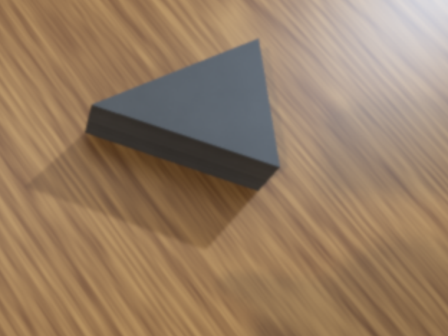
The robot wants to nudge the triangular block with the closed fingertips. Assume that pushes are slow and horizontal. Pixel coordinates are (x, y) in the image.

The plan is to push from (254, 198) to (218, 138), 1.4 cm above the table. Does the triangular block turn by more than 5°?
Yes
